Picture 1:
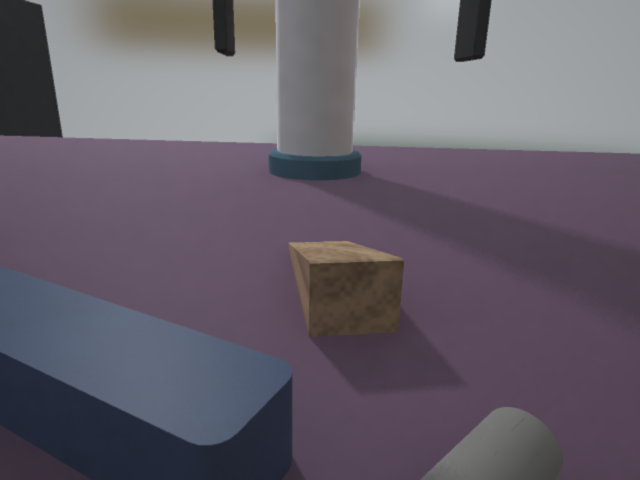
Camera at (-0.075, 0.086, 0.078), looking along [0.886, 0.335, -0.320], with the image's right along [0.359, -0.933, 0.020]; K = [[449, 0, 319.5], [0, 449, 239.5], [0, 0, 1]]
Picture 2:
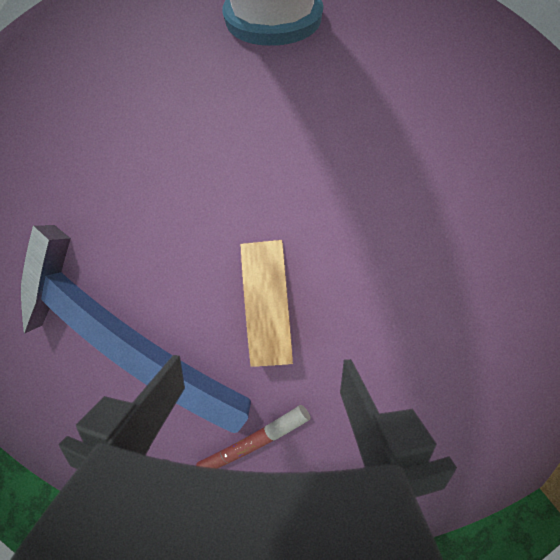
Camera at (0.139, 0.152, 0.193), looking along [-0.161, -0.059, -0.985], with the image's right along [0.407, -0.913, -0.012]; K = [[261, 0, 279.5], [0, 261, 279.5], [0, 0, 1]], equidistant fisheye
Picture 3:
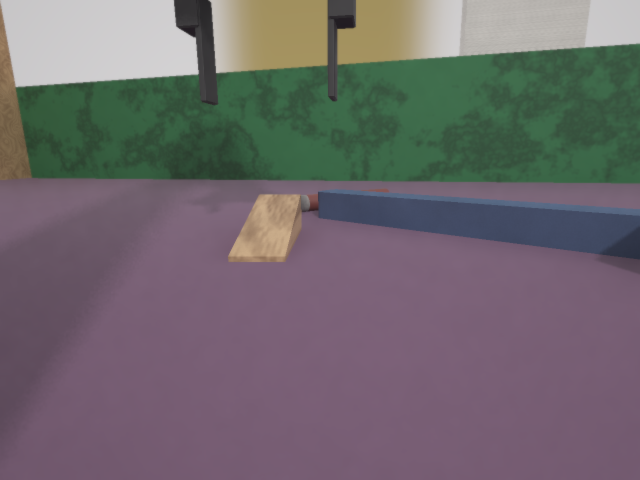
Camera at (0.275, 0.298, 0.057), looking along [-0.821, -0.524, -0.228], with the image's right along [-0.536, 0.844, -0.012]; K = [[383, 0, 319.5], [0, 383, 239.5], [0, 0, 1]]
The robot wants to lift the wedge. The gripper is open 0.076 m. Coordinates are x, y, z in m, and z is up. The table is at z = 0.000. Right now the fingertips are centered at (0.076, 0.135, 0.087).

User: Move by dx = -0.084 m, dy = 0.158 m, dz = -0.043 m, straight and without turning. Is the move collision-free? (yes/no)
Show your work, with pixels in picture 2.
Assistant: Path of the gripper's tip: (260, 376) to (59, 337)
Height above the table: 0.087 m to 0.044 m
Nothing is in the way.
Answer: yes

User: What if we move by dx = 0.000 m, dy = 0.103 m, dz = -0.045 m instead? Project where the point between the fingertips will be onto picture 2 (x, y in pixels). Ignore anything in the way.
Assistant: (126, 273)

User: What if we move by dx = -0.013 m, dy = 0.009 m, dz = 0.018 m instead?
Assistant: (225, 412)
